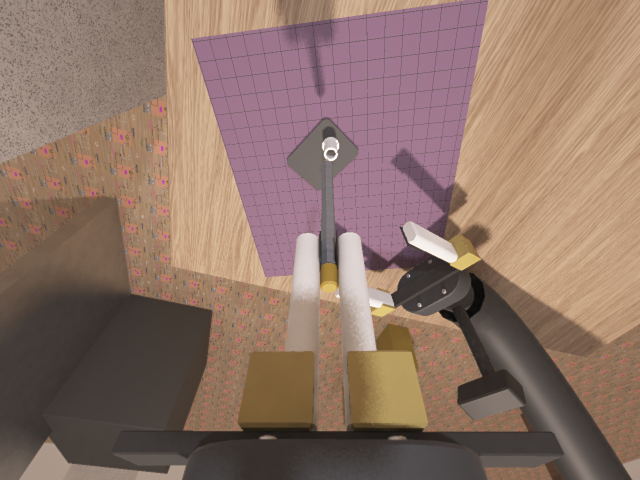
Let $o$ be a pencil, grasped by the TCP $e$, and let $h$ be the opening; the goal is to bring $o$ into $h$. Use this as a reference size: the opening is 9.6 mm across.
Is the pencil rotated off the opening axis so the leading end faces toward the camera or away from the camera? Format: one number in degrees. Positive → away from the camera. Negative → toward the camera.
-6
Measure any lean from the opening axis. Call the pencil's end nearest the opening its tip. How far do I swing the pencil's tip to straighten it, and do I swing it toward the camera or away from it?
6°, away from the camera
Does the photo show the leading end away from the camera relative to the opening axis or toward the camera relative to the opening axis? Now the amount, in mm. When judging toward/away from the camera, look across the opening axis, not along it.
toward, 10.2 mm
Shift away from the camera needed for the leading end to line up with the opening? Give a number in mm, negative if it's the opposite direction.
10.2
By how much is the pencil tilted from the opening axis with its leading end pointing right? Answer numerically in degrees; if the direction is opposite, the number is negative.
0
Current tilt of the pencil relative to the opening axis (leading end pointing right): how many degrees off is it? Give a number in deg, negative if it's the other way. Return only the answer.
0
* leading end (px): (327, 158)
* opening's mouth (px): (330, 154)
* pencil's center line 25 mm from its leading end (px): (327, 173)
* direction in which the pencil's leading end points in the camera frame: [0.01, -0.67, 0.74]
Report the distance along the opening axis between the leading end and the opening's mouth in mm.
Unclear at this size: about 16 to 46 mm. A closer look would help.
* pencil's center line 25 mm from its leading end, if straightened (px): (327, 170)
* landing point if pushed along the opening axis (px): (327, 143)
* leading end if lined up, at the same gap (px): (331, 170)
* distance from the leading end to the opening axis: 10.8 mm
